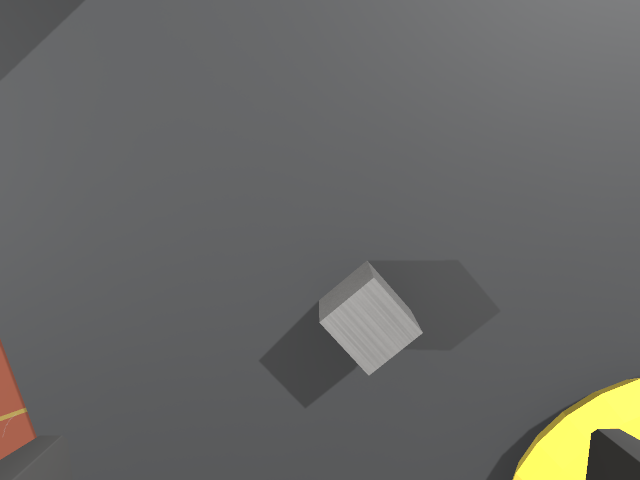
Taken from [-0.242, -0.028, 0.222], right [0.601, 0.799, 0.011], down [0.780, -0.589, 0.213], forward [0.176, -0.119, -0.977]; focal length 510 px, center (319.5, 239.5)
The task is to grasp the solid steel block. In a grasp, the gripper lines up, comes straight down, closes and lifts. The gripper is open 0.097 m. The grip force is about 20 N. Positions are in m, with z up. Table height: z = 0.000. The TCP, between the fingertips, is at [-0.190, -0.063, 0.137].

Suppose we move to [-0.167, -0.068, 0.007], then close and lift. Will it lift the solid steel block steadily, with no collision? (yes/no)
yes
